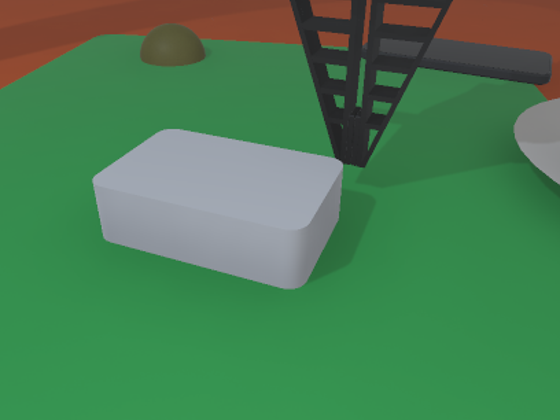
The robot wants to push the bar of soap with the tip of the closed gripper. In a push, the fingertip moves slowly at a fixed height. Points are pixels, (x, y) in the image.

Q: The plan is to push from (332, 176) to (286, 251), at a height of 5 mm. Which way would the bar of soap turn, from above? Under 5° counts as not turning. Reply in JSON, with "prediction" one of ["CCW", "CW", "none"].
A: {"prediction": "CW"}
